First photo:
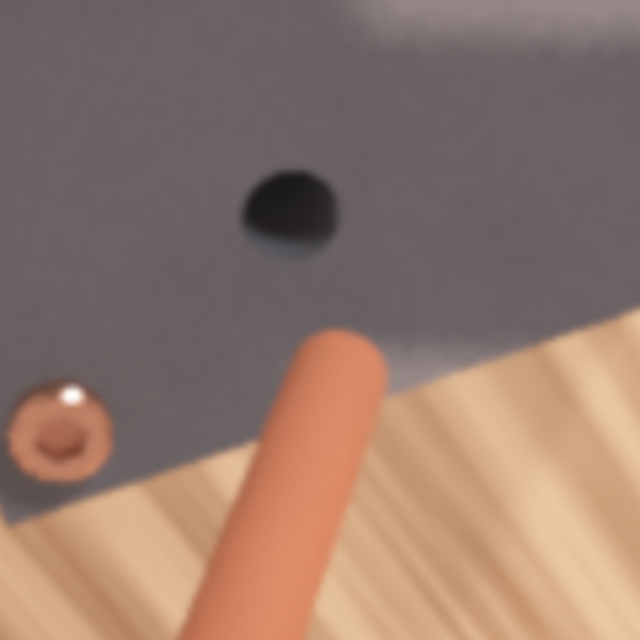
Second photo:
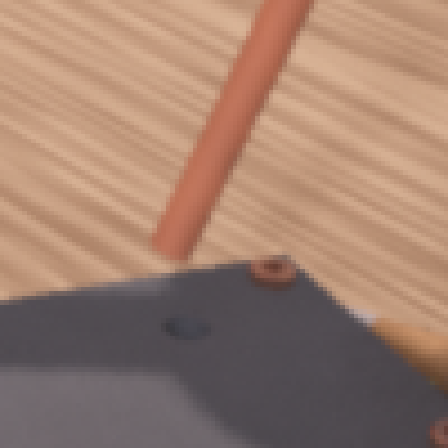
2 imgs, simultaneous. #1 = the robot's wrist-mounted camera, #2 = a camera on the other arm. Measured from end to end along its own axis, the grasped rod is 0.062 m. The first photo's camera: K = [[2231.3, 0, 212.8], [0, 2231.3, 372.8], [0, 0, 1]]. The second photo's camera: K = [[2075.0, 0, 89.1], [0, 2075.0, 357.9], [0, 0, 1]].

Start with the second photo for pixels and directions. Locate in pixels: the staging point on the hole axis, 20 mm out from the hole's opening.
(205, 183)

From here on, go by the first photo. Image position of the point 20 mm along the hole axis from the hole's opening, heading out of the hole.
(340, 376)

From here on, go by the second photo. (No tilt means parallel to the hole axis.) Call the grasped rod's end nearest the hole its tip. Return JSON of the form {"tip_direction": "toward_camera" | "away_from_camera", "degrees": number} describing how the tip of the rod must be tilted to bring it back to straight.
{"tip_direction": "away_from_camera", "degrees": 5}

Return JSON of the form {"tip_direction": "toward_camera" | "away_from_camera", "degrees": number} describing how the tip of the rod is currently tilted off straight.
{"tip_direction": "toward_camera", "degrees": 5}

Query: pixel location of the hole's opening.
(186, 328)

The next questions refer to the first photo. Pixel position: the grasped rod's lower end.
(339, 374)

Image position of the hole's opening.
(290, 216)

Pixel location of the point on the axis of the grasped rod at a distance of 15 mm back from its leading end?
(287, 514)

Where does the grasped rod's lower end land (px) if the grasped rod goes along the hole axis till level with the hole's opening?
(320, 315)

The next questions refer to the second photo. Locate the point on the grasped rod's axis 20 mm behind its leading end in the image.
(237, 109)

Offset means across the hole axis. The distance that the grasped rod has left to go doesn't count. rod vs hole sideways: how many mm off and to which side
3.3 mm, left

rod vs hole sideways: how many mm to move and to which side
3.3 mm, right

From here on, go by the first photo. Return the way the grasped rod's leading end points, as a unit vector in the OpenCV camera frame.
[0.22, -0.46, 0.86]

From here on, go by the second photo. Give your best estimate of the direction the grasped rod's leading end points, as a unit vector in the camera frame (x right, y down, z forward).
[-0.39, 0.82, 0.42]

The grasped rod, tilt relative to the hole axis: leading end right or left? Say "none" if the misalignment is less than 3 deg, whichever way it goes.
Left

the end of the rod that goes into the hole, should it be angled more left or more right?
right

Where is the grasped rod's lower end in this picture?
(169, 249)

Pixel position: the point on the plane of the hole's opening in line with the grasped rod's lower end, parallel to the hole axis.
(163, 302)

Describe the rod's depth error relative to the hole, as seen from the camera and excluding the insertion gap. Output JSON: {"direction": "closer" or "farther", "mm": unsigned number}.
{"direction": "farther", "mm": 5.8}

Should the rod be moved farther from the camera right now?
No

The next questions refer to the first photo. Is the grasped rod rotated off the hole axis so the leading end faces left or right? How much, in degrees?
18 deg right

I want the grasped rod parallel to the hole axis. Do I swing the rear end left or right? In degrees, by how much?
18 deg right
